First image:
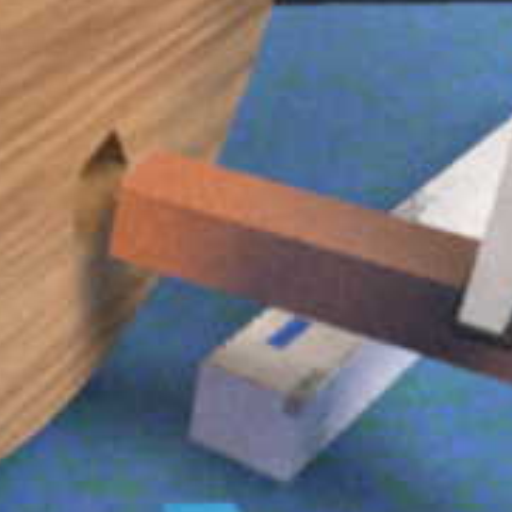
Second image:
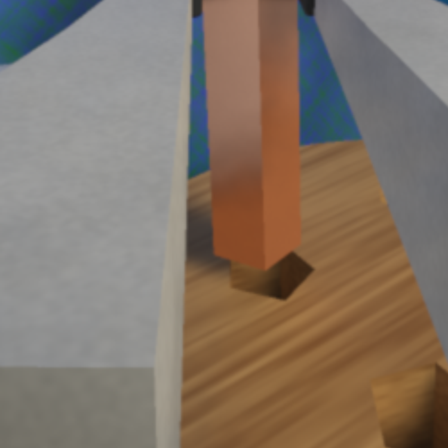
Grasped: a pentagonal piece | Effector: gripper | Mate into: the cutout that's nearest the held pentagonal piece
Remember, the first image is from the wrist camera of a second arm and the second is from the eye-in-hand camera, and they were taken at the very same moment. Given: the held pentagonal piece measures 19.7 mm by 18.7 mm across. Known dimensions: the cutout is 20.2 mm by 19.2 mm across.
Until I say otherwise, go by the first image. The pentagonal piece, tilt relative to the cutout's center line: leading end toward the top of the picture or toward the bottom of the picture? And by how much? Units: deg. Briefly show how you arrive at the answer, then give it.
Leading end at [136, 208]
50 mm back along its center line: [423, 294]
If it were straight, that would be at [423, 294]
The difference has a component of 0.0 px toward the bottom of the picture
At about 6.59 px/mm, that's 0.0 / 6.59 = 0.0 mm
Its tail end leans asin(0.0 / 50) = 0° that way
=> 0 degrees

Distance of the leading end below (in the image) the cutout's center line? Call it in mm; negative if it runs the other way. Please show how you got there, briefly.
Leading end at [136, 208], cutout at [100, 188]
Gap along the axis ≈ 6.5 mm
Pushed straight in, it lands at [103, 198]
Its miss has a component of 9.0 px toward the bottom of the picture
Scale that way ≈ 5.91 px/mm
Offset = 9.0 / 5.91 = 1.5 mm
=> 1.5

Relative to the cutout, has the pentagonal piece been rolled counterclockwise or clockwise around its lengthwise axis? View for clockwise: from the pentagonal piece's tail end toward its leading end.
clockwise

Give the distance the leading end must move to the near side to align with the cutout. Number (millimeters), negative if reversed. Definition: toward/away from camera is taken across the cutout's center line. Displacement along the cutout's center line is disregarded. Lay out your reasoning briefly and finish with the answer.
The first image: leading end at [136, 208], cutout at [100, 188]
The second image: leading end at [254, 240], cutout at [267, 268]
Let g be the gap along the axis, d the offset away from the first image's camera, and s the offset downward in the first image
s ≈ 1.5 mm
In the first image it looks 7.0 mm out along the axis: 0.92 g + 0.4 d = 7.0
In the second image it looks -2.8 mm across the axis (right is positive): -0.99 d - 0.16 s = -2.8
Solving: g = 6.5 mm, d = 2.6 mm
=> 2.6

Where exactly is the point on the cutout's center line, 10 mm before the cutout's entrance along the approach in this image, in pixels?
[152, 203]

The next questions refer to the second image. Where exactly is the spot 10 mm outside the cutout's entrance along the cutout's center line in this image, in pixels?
[266, 230]

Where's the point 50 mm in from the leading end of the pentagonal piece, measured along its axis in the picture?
[248, 31]

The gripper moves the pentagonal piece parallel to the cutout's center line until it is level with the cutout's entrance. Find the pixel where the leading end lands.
[255, 265]

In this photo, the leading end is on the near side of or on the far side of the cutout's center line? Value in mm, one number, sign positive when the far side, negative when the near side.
1.1

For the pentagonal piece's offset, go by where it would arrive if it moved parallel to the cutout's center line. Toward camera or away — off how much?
1.1 mm away from the camera.
